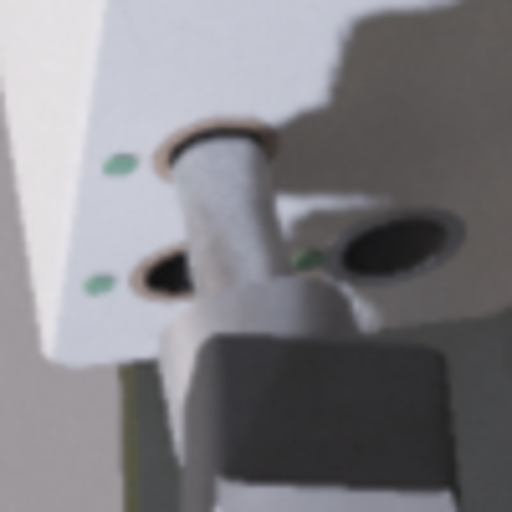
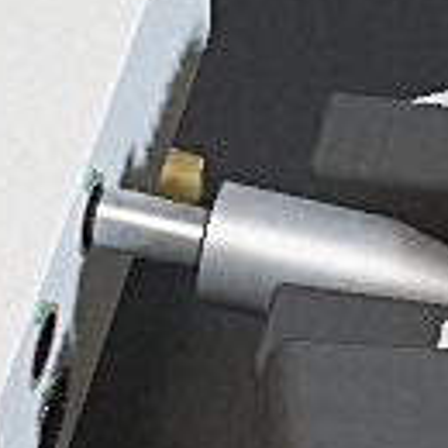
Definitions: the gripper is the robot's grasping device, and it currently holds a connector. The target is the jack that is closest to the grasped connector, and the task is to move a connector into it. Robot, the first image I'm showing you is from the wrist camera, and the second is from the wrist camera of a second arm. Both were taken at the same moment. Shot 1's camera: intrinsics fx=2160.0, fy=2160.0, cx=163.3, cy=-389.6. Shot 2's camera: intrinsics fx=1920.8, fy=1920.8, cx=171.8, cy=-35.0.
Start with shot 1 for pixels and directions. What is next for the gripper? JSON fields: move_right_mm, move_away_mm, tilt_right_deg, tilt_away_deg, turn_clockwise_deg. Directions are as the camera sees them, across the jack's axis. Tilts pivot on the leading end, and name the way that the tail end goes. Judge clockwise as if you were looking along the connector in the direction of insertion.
{"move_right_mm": 0.0, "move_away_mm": 0.0, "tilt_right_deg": 0, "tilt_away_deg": 0, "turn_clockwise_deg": 0}
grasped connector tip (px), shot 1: (215, 154)
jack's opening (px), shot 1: (215, 152)
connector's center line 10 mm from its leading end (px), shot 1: (252, 312)
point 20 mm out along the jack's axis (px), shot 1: (293, 489)
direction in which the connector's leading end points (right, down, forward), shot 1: [-0.18, -0.69, 0.70]
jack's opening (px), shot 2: (91, 214)
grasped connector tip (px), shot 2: (93, 214)
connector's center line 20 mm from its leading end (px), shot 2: (314, 265)
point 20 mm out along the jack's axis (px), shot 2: (312, 266)
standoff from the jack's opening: 0 mm
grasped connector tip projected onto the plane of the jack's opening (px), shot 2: (91, 214)
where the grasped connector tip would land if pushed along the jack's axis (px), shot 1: (215, 152)
